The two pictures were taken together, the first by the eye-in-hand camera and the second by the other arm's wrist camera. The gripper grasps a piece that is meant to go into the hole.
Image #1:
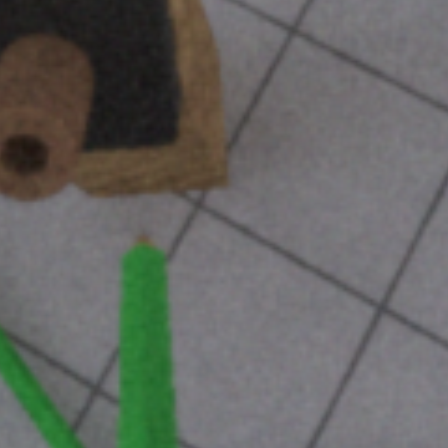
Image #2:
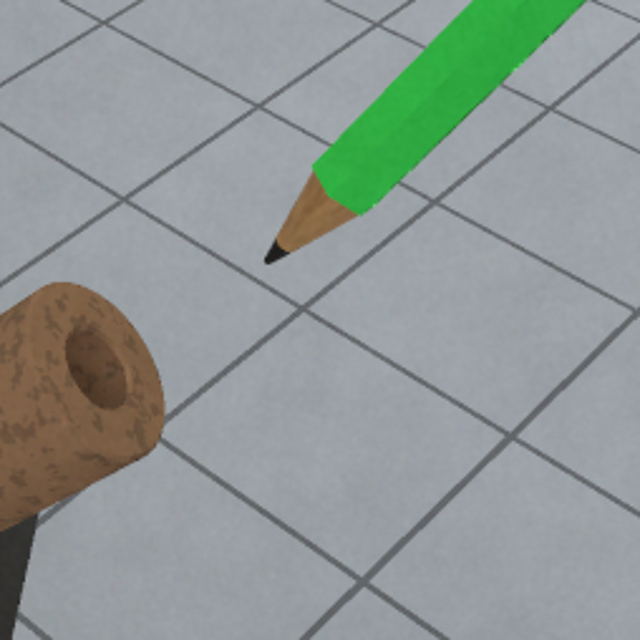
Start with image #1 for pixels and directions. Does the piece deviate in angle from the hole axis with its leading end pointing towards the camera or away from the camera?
away
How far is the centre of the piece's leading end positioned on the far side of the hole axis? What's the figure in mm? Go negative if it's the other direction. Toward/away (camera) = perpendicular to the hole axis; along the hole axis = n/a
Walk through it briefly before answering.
Image #1: leading end at (143, 235), hole at (23, 156)
Image #2: leading end at (266, 262), hole at (99, 368)
Let g be the gap along the axis, d the offset away from image #1's camera, and s the offset to the right in image #1
s ≈ 21.3 mm
In image #1 it looks 7.2 mm out along the axis: 0.55 g + 0.83 d - 0.08 s = 7.2
In image #2 it looks 19.3 mm out along the axis: 0.82 g + 0.15 d + 0.55 s = 19.3
Solving: g = 8.3 mm, d = 5.2 mm
=> +5.2
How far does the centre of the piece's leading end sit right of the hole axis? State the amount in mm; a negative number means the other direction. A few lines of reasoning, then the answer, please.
Leading end at (143, 235), hole at (23, 156)
Gap along the axis ≈ 8.3 mm
Pushed straight in, it lands at (146, 205)
Its miss has a component of 129.3 px right
Scale that way ≈ 6.06 px/mm
Offset = 129.3 / 6.06 = 21.3 mm
=> +21.3
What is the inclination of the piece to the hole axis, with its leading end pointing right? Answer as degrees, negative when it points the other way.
-2
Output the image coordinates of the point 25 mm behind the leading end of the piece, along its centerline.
(145, 307)
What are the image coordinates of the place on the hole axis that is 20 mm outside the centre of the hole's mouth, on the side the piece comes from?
(4, 228)
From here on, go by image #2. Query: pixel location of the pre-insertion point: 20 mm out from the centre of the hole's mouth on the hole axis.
(272, 266)
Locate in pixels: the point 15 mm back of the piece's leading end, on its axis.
(370, 158)
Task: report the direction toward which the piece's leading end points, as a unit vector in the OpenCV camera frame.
[-0.49, 0.59, 0.64]
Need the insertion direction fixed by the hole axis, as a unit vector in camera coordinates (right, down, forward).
[-0.64, 0.42, 0.65]
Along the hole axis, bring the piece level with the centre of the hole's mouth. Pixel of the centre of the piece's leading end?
(202, 299)
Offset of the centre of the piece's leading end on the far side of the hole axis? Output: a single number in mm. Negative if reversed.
+21.9
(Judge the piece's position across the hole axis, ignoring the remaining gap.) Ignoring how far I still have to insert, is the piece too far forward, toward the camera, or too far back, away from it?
It's too far back.
